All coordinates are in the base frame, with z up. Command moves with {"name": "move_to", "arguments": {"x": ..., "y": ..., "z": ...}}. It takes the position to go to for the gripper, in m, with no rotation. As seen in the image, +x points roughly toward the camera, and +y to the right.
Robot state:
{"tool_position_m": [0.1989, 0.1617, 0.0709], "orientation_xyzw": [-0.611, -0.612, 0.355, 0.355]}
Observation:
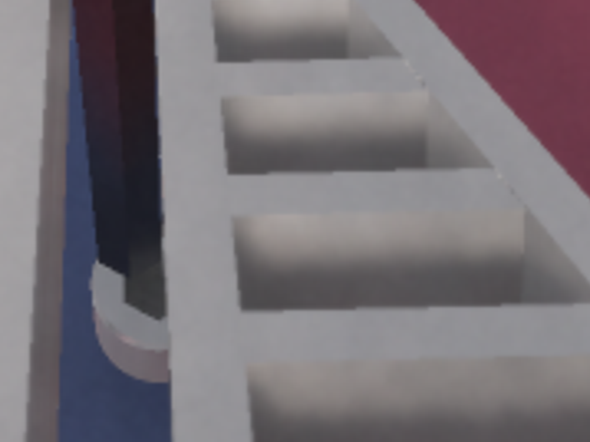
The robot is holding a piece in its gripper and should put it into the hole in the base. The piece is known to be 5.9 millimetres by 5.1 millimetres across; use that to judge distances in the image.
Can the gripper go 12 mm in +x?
{"name": "move_to", "arguments": {"x": 0.2109, "y": 0.1617, "z": 0.0709}}
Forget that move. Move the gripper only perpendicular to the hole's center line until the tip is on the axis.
{"name": "move_to", "arguments": {"x": 0.1990, "y": 0.1638, "z": 0.0709}}
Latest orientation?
[-0.611, -0.612, 0.355, 0.355]
